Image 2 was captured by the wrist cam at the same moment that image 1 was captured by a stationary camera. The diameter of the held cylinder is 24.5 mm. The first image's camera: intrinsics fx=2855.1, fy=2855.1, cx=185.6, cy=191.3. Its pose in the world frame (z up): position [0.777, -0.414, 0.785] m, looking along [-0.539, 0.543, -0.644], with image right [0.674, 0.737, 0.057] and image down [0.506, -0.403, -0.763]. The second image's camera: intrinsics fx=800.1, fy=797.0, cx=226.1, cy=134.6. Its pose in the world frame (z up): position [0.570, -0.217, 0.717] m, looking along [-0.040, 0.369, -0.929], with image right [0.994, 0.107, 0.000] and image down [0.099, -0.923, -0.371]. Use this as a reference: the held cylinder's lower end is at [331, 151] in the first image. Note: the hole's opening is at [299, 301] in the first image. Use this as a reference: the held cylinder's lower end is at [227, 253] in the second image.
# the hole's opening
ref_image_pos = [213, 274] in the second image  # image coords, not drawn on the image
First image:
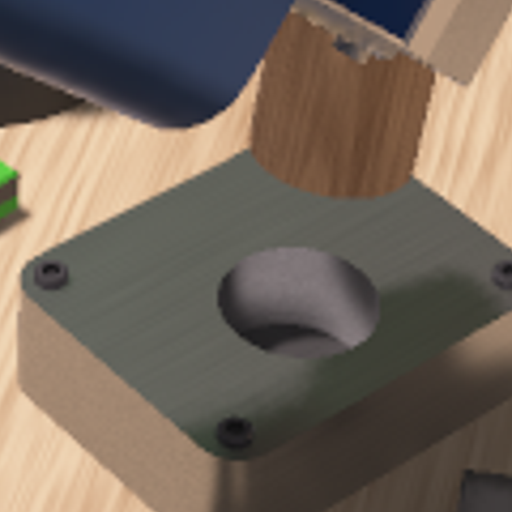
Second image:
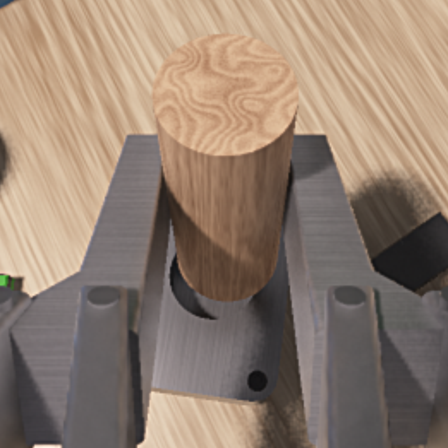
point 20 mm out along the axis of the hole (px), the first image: [310, 202]
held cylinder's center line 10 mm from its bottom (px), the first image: [343, 93]
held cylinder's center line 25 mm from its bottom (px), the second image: [226, 210]
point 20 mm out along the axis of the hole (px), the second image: [212, 259]
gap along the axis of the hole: 33.1 mm
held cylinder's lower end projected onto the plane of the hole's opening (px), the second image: [227, 280]
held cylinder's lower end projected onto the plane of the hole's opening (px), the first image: [311, 319]
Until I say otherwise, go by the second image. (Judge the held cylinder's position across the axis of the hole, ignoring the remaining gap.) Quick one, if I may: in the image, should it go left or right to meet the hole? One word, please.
left
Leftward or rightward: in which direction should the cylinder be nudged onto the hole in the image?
Leftward
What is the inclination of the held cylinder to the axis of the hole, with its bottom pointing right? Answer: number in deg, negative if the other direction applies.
0
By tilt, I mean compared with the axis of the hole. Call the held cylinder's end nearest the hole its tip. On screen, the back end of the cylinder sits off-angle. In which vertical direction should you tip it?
Down
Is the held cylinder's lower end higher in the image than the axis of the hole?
no
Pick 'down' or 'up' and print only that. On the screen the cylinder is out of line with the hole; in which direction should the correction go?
up
